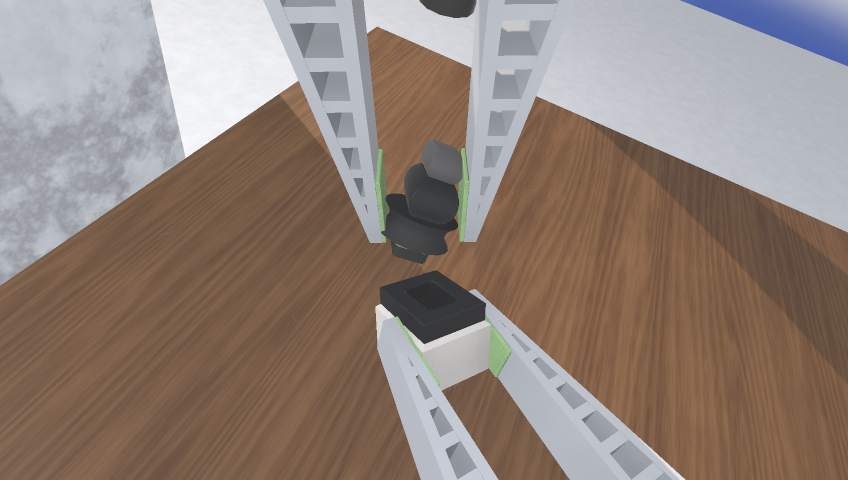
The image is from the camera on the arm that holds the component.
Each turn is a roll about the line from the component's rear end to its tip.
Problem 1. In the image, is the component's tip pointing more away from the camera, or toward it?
away
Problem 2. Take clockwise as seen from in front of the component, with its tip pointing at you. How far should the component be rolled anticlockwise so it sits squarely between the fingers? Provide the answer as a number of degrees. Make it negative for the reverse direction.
6.6
